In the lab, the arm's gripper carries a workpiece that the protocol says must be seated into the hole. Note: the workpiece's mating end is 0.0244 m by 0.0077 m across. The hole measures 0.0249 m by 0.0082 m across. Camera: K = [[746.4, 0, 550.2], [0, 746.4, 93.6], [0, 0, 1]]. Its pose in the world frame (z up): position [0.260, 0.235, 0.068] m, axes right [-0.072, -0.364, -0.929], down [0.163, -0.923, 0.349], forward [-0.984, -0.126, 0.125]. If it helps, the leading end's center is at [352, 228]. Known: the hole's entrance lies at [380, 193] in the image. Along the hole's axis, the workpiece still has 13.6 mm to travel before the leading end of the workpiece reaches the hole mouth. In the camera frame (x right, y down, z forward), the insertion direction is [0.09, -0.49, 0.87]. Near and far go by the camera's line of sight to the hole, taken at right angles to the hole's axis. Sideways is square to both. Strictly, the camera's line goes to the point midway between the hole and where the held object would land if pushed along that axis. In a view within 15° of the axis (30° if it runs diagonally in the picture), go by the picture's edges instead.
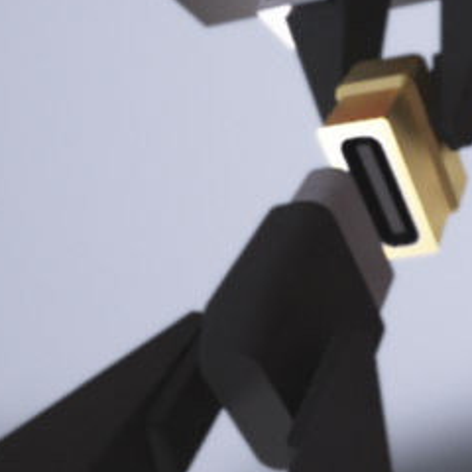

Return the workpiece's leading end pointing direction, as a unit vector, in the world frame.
[-0.94, 0.31, -0.15]
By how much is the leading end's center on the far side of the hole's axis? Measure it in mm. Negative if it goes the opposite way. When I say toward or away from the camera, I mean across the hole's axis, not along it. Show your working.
Leading end at [352, 228], hole at [380, 193]
Gap along the axis ≈ 13.6 mm
Pushed straight in, it lands at [377, 178]
Its miss has a component of 12.0 px toward the camera
Scale that way ≈ 4.38 px/mm
Offset = 12.0 / 4.38 = 2.7 mm
Answer: -2.7
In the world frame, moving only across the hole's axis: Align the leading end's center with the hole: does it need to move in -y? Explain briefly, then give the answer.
Move right ≈ 1.6 mm, along [-0.14, -0.74, -0.65]
Move away from the camera ≈ 2.7 mm, along [-0.31, -0.59, 0.74]
y: 1.6 × -0.74 + 2.7 × -0.59 = -2.8 mm
Answer: Yes
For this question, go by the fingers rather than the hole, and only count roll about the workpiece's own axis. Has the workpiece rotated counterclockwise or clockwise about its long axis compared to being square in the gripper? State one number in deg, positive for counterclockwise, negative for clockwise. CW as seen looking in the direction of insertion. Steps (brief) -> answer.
Across its leading end, its midline runs from [330, 231] to [374, 225]
Square in the fingers, that would run from [329, 225] to [376, 230]
So it's rolled about 18° counterclockwise
Answer: 18
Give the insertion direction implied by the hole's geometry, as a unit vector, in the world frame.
[-0.94, 0.31, -0.15]
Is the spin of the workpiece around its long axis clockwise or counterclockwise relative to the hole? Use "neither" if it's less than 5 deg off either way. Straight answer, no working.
neither
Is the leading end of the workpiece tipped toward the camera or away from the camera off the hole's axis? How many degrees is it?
0 deg
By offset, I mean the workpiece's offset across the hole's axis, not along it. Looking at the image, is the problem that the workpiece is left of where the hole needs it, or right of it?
It's left of it.
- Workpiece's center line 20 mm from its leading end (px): [305, 321]
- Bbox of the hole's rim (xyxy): [333, 131, 423, 249]
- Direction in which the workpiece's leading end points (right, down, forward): [0.09, -0.49, 0.87]
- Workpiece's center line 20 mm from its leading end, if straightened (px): [305, 321]
